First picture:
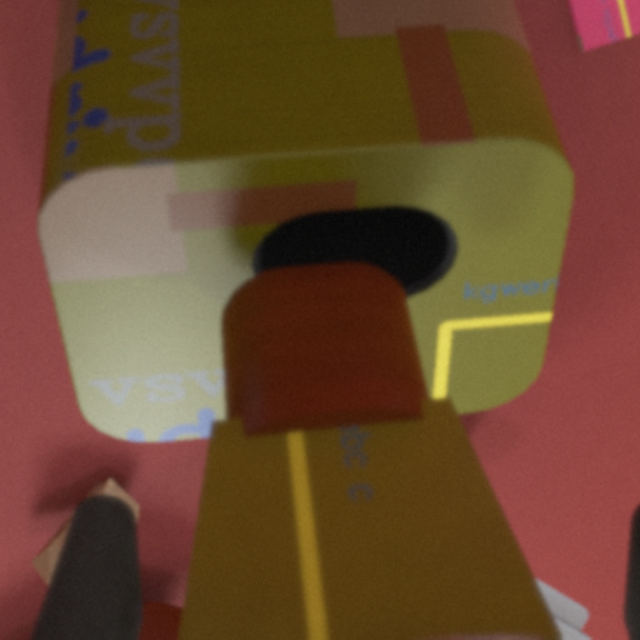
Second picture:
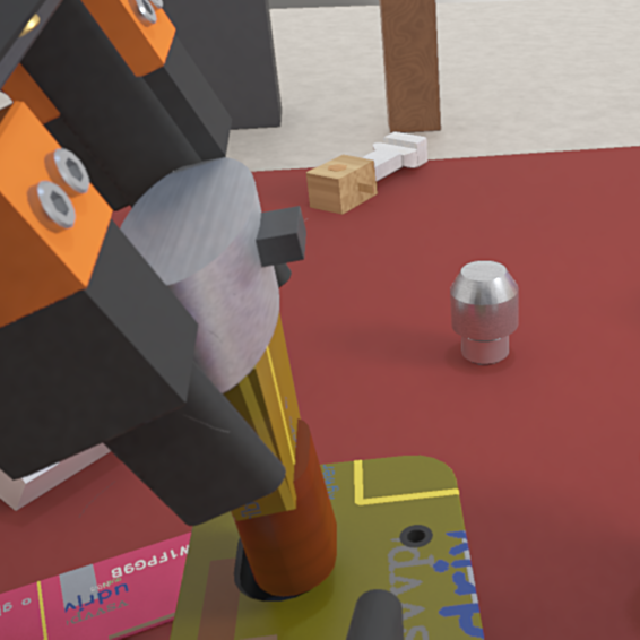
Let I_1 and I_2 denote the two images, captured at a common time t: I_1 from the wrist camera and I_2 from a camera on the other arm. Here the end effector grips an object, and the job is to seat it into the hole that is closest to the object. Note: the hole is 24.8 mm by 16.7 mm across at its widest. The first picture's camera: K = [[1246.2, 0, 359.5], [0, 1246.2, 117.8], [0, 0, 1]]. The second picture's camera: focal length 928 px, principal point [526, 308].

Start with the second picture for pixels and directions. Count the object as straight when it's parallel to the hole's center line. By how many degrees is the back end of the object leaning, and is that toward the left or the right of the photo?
7°, toward the left.

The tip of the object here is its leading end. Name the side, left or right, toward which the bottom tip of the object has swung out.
right

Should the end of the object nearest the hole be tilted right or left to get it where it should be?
left

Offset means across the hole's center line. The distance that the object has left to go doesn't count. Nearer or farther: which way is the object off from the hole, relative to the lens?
Nearer

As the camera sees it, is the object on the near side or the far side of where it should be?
the near side

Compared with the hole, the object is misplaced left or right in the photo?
Right
